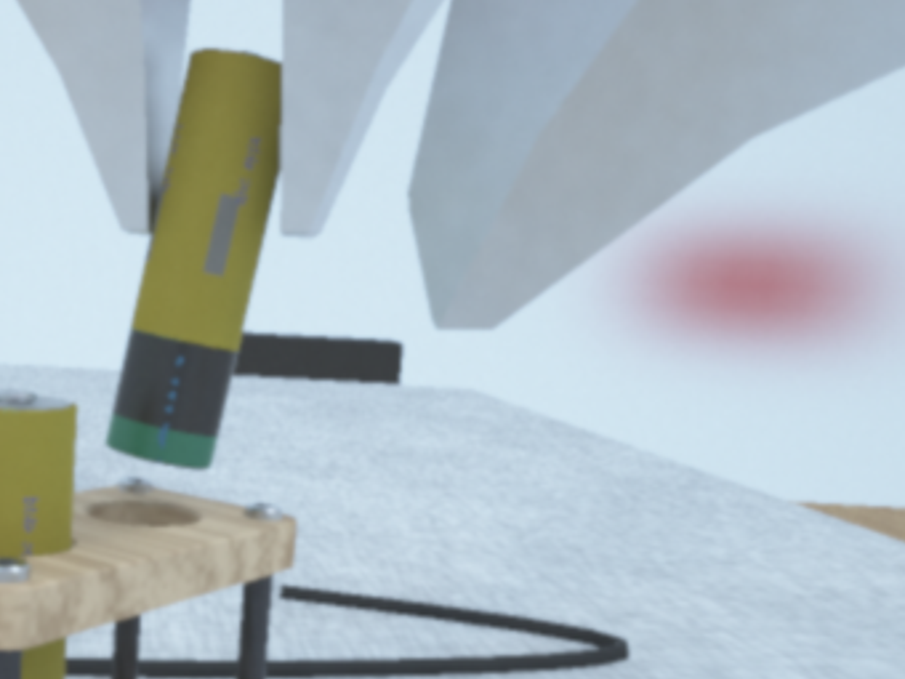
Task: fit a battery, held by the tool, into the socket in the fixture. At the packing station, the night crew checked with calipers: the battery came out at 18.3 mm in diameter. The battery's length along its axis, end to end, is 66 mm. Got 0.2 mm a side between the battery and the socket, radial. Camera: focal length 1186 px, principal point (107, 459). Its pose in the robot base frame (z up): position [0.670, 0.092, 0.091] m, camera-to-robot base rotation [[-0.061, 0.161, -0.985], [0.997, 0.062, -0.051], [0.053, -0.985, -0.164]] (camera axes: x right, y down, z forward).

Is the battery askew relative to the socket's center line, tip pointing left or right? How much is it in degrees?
Left, 9°
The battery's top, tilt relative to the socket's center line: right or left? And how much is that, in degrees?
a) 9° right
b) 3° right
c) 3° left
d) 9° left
a
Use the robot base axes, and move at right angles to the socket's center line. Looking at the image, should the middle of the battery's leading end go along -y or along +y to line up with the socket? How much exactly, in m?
-y, 0.0018 m
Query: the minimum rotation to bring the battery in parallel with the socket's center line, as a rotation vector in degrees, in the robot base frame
[9, 2, 0]
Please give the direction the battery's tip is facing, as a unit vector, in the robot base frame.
[0.03, -0.16, -0.99]
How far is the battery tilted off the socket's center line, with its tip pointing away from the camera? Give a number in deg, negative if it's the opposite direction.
-2
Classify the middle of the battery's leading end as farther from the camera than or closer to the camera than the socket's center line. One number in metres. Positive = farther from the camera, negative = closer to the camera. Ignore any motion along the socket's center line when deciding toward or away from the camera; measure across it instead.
0.0040
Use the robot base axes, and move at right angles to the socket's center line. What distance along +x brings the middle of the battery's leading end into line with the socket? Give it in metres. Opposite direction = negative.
0.0041
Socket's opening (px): (143, 513)
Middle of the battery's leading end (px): (157, 456)
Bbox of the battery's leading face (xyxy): [104, 443, 210, 471]
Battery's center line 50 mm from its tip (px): (225, 157)
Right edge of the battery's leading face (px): (210, 468)
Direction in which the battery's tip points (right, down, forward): [-0.21, 0.97, 0.14]
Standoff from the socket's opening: 0.0089 m
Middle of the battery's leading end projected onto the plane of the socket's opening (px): (154, 508)
